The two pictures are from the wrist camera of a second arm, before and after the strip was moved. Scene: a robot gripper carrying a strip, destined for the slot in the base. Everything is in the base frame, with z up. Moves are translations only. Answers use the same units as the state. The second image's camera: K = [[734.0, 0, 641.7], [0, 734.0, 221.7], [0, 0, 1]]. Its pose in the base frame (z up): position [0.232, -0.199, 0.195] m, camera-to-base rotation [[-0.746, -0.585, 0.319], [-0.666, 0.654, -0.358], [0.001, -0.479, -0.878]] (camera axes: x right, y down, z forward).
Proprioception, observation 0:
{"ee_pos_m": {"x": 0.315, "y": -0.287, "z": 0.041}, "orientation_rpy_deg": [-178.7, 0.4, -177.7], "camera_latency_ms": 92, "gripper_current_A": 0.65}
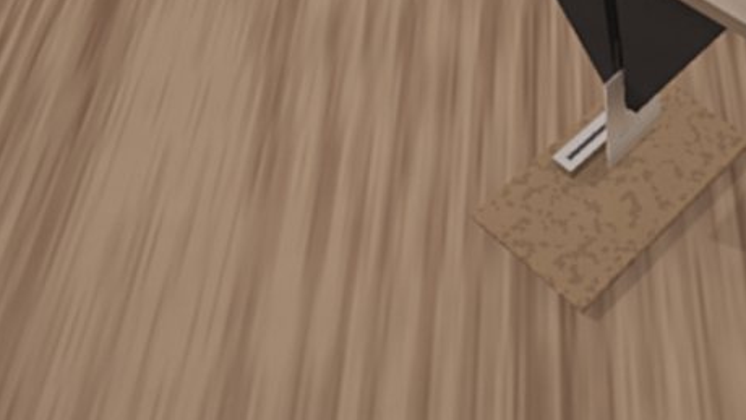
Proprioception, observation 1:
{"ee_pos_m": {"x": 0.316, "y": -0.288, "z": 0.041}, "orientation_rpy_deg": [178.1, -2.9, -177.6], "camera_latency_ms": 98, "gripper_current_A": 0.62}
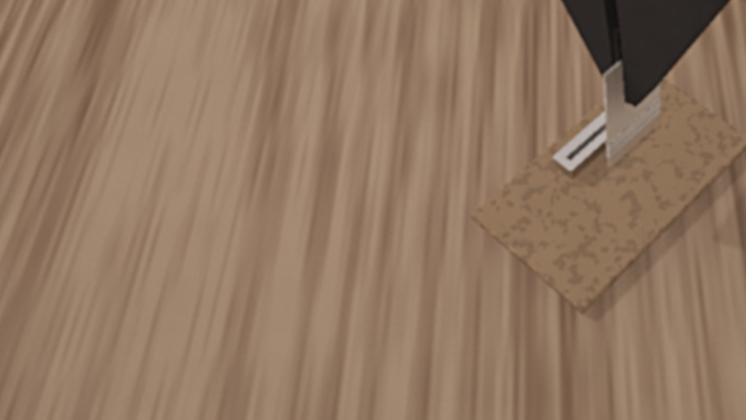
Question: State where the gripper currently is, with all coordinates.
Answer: {"x": 0.316, "y": -0.288, "z": 0.041}

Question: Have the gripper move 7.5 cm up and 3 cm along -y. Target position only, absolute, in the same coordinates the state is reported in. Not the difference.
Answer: {"x": 0.316, "y": -0.318, "z": 0.116}

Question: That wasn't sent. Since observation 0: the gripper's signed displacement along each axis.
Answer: {"x": 0.001, "y": -0.001, "z": 0.000}
